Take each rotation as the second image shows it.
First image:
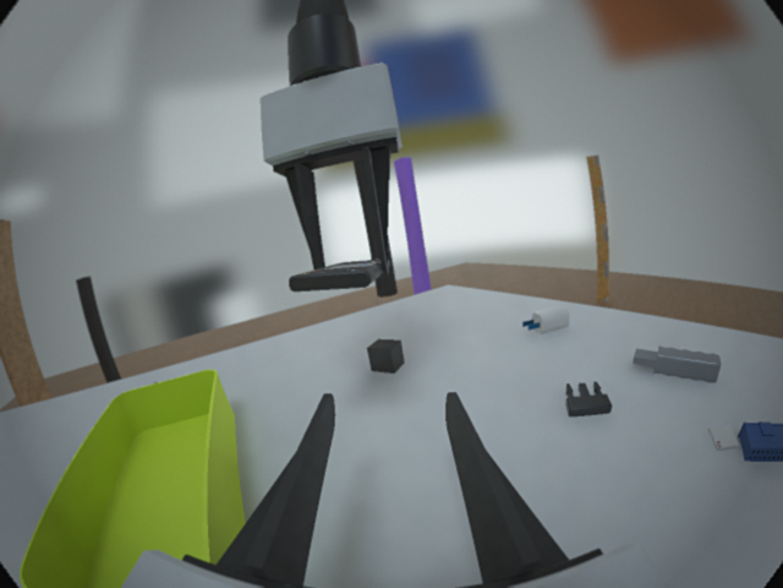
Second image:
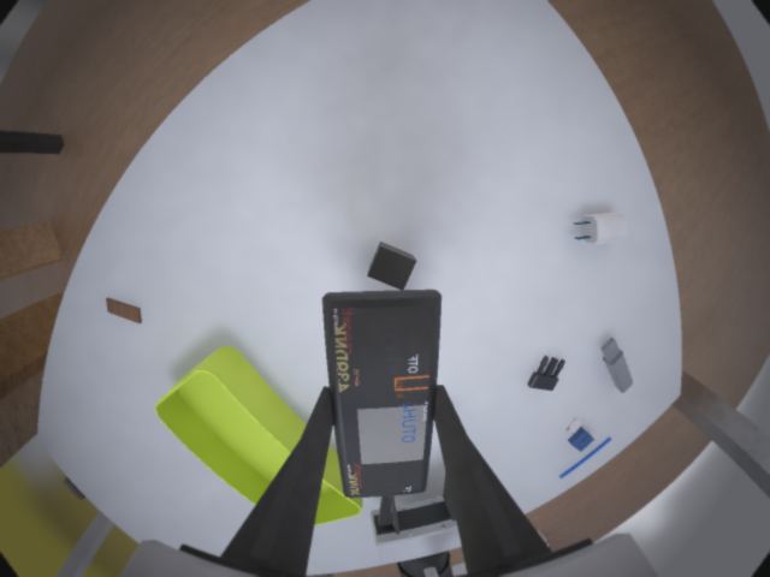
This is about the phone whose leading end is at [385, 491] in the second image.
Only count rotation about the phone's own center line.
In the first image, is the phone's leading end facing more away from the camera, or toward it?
toward
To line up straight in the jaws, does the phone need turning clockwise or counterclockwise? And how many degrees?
clockwise, 5°
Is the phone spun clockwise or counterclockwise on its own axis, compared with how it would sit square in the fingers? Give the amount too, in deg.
counterclockwise, 5°
